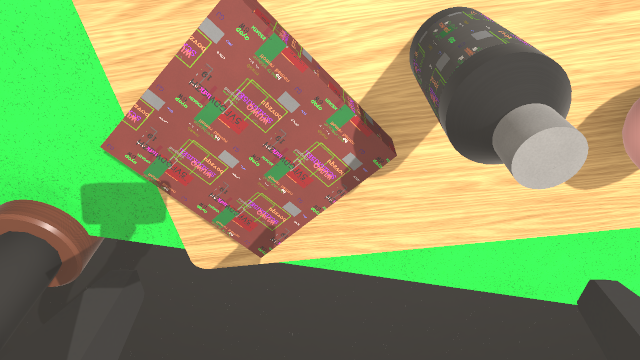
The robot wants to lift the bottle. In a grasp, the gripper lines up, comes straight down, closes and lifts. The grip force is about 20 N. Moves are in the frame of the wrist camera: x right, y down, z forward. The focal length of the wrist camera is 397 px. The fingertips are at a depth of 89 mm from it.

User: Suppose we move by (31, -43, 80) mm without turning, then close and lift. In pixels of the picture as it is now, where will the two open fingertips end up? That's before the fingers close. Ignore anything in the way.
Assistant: (299, 132) and (533, 137)

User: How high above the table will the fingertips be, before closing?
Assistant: 123 mm

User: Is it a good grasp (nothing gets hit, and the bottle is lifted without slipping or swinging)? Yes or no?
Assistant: No

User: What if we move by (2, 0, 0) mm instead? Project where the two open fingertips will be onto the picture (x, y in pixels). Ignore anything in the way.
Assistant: (150, 281) and (593, 290)
